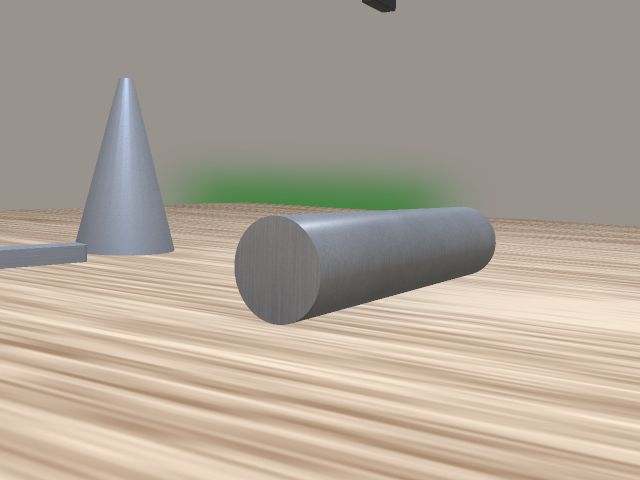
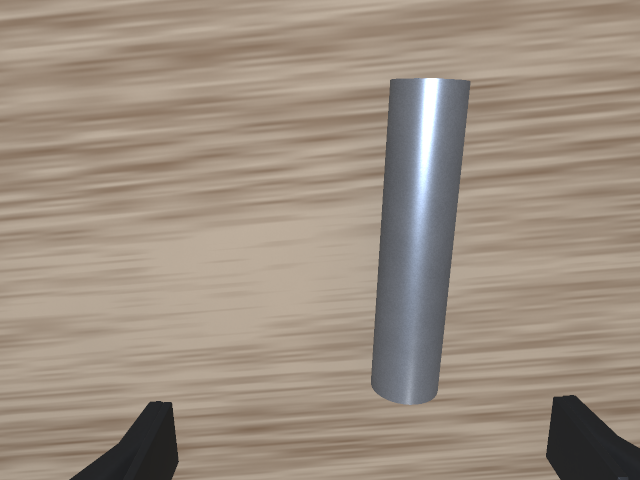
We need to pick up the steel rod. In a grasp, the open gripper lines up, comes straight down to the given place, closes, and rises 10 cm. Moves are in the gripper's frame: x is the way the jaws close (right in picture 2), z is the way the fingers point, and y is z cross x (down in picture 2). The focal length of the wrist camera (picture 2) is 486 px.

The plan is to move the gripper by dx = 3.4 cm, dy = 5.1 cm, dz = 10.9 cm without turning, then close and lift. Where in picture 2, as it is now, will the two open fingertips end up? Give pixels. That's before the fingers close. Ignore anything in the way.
[309, 379] and [508, 376]

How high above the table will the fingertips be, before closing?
1.0 cm

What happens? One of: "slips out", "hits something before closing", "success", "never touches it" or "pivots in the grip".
pivots in the grip
